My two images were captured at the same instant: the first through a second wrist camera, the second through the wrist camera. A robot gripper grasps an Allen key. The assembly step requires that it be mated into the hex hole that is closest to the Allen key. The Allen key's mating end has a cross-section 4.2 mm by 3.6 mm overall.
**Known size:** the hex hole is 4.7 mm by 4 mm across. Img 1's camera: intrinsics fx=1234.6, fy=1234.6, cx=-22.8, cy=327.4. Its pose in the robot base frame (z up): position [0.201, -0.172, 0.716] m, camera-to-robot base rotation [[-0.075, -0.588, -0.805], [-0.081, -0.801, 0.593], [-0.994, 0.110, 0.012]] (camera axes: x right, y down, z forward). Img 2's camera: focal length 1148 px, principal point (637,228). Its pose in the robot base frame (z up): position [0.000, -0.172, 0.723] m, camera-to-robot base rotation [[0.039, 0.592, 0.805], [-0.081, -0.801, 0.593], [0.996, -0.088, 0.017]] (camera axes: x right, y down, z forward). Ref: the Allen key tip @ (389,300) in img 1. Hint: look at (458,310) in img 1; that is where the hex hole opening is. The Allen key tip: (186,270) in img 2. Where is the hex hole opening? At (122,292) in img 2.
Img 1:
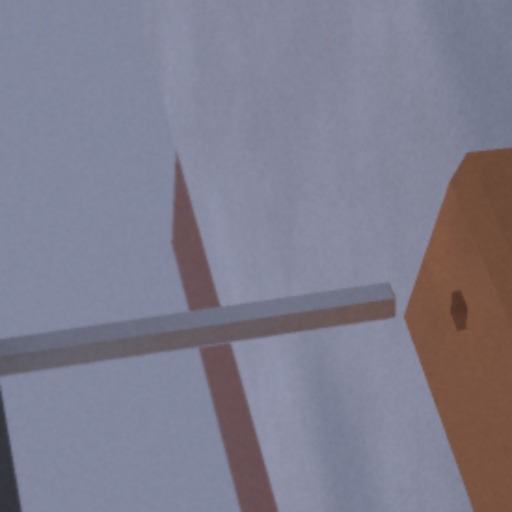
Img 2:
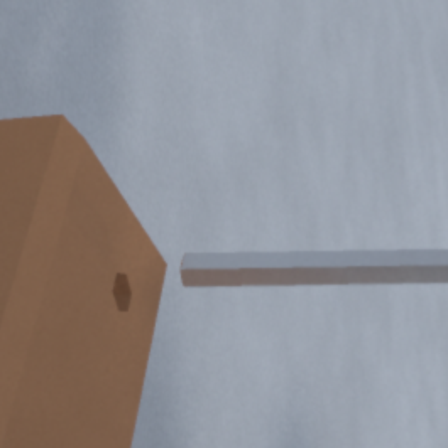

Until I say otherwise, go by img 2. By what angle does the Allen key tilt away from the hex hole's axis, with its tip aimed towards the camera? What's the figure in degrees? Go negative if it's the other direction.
-1

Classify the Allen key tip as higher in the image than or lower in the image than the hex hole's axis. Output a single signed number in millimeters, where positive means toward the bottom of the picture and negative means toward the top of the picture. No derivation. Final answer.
-1.7

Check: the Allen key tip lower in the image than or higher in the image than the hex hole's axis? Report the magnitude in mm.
1.7 mm higher

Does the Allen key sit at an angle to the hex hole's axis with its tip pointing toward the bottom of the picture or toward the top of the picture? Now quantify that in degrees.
4° up

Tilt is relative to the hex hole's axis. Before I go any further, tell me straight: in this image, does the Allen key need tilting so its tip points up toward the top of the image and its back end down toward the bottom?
No

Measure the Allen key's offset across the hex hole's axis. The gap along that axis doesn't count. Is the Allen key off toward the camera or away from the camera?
away from the camera

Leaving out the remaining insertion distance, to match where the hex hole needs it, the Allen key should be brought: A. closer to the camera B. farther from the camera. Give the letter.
A
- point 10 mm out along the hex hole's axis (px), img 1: (359,321)
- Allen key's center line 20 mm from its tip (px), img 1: (195,329)
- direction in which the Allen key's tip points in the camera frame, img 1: [0.99, -0.14, 0.05]
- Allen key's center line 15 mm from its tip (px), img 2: (326,268)
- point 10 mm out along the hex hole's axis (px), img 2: (217,284)
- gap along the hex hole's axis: 6.4 mm
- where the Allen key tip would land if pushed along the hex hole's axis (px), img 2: (126,275)
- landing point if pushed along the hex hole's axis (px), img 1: (452,293)

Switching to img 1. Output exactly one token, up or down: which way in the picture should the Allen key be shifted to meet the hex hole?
down

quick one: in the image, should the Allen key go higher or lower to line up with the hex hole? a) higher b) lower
b
